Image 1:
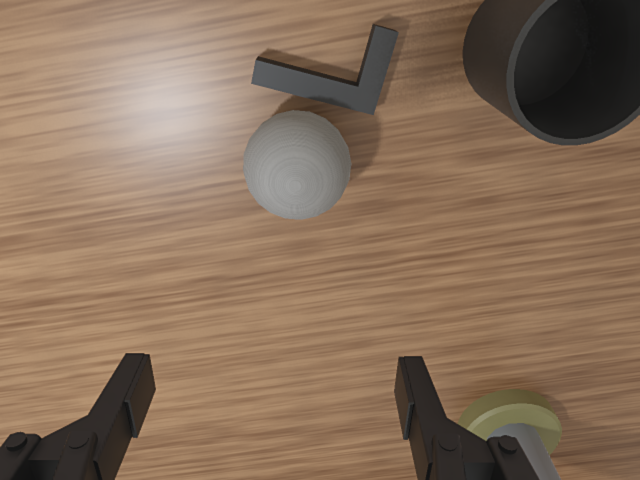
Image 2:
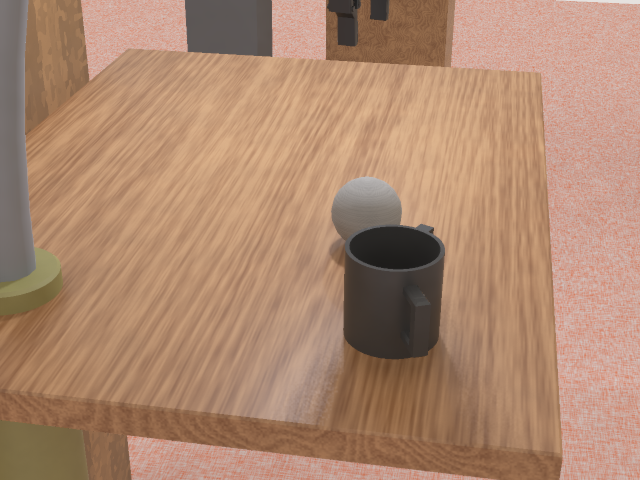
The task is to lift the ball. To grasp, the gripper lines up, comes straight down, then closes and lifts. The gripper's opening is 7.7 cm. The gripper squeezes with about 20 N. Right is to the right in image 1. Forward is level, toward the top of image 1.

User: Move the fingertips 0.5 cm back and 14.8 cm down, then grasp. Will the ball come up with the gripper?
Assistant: No

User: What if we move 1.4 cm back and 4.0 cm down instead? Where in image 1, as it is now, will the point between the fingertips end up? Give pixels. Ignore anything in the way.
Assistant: (283, 329)

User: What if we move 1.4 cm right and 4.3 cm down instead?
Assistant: (318, 295)

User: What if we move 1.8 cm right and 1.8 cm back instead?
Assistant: (330, 413)

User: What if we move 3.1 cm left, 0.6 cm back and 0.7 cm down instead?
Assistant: (185, 371)

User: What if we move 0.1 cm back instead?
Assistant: (275, 374)

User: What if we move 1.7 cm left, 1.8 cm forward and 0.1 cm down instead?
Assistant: (215, 325)

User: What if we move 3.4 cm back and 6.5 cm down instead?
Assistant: (287, 329)

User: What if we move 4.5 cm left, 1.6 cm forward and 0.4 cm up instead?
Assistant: (119, 342)
